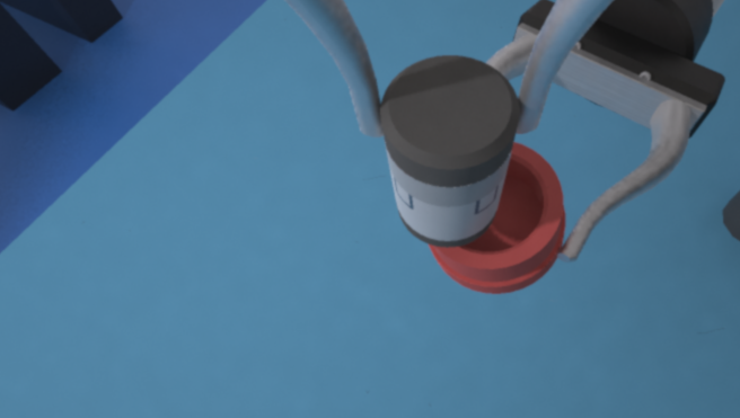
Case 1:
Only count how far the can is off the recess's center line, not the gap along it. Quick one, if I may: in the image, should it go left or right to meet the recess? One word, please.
right
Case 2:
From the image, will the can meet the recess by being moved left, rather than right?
No
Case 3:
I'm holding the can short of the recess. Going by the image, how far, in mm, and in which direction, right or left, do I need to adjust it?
12.6 mm, right
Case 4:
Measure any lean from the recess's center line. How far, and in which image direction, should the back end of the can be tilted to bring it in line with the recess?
10° to the left
